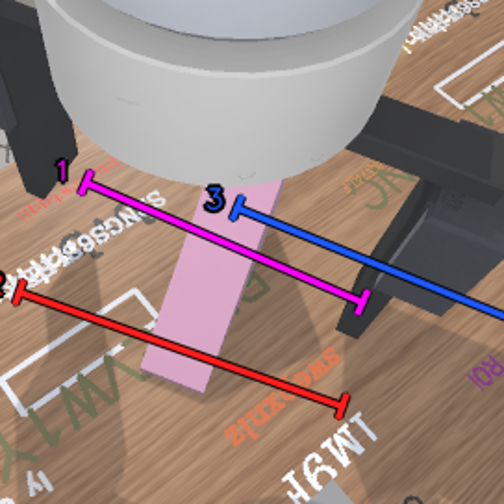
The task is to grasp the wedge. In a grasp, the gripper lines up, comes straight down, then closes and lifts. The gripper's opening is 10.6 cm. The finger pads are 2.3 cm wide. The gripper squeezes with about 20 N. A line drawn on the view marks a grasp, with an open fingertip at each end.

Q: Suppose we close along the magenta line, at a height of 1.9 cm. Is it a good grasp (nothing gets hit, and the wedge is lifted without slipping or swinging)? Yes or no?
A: Yes
